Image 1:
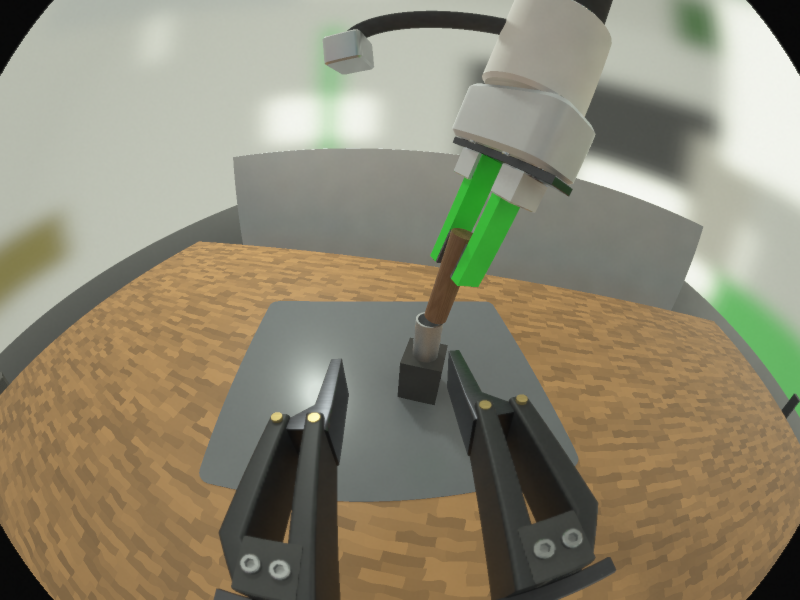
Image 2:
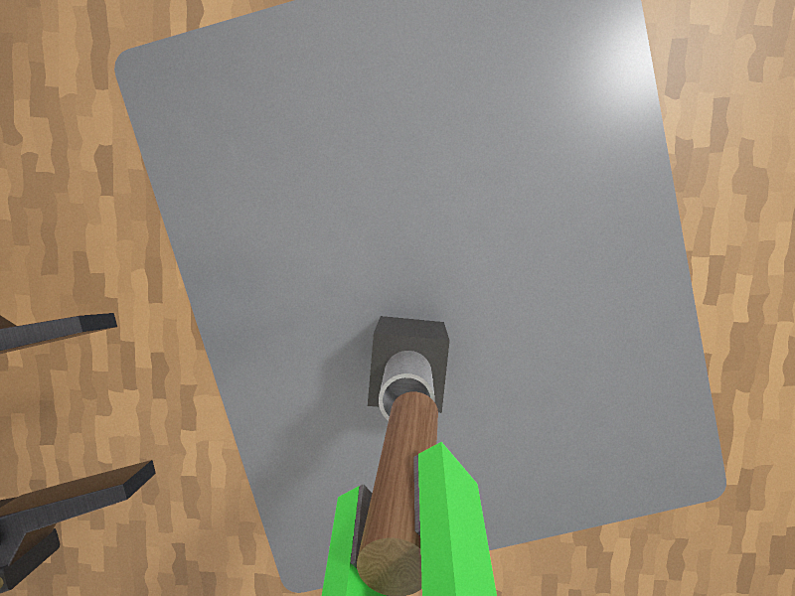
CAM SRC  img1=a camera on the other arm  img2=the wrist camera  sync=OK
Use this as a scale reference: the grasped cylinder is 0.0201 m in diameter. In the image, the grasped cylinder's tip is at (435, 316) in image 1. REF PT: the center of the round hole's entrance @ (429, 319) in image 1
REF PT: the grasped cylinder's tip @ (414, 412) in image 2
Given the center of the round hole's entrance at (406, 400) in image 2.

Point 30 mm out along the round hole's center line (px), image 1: (433, 289)
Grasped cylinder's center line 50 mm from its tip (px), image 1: (453, 267)
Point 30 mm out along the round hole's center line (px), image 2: (405, 429)
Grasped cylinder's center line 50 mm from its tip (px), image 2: (403, 493)
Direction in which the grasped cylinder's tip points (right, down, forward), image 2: [0.09, -0.30, 0.95]
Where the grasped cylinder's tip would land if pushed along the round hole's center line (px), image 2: (414, 411)
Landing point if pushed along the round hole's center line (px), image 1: (435, 318)
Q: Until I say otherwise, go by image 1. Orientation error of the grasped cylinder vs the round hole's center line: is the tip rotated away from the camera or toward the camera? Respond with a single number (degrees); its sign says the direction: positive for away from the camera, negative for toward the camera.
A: +4
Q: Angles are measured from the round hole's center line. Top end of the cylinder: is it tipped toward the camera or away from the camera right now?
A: toward
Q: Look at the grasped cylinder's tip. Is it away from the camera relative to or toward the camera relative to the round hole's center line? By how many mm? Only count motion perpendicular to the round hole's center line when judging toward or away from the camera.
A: Away, 3.4 mm
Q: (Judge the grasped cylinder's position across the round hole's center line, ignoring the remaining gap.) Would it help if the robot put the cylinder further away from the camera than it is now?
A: No
